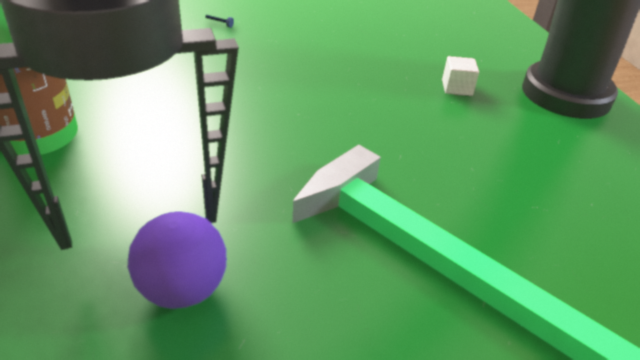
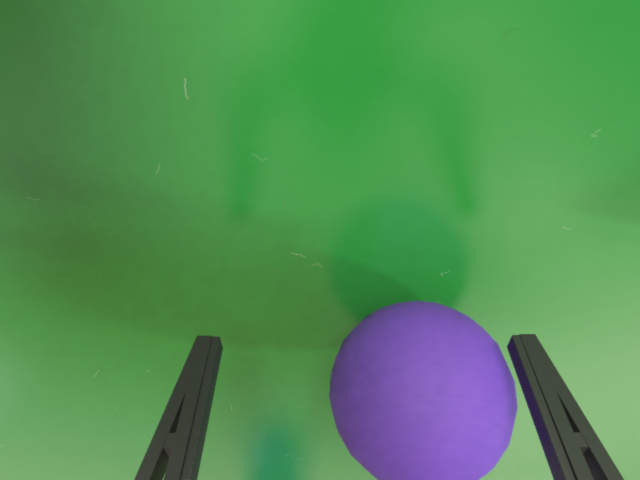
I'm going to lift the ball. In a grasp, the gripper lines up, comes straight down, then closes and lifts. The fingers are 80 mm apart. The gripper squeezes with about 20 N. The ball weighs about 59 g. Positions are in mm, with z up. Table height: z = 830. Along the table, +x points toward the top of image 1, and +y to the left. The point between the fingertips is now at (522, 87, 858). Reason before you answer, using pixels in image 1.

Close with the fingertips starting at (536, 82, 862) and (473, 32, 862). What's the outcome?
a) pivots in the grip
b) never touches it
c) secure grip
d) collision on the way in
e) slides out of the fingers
Open fingertips: (154, 213) and (217, 294)
Their height above the table: 32 mm
Way in: clear.
The fingers overlap it by 25 mm from their tips.
Width at the pads: 55 mm
Once gripped, the pads press on it about 15° from head-on.
Weight: about 59 g
Center of mass: (178, 259), 4 mm horizontally from the middle of where it's gripped
The pads can hold that.
Answer: c
